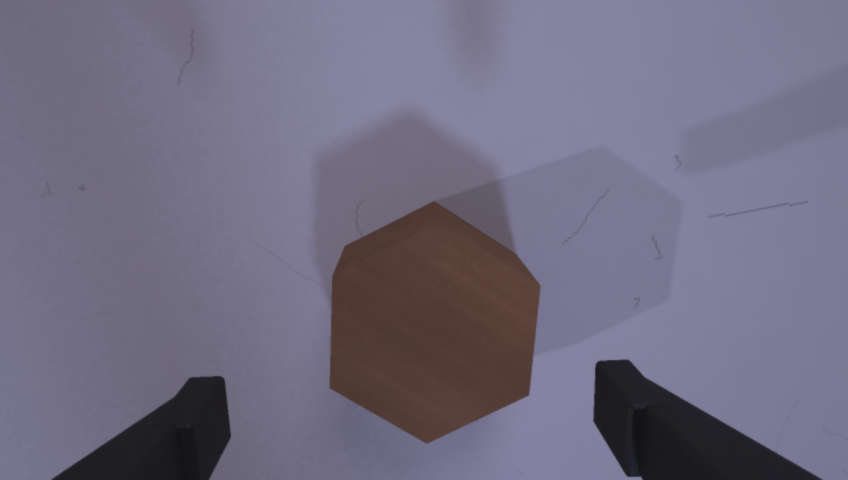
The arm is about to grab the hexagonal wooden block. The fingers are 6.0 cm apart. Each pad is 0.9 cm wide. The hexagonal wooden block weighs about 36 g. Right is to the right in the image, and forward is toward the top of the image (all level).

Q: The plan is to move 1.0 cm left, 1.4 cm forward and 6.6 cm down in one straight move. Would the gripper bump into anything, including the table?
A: Yes

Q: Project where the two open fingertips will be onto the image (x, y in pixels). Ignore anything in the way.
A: (258, 235) and (482, 228)
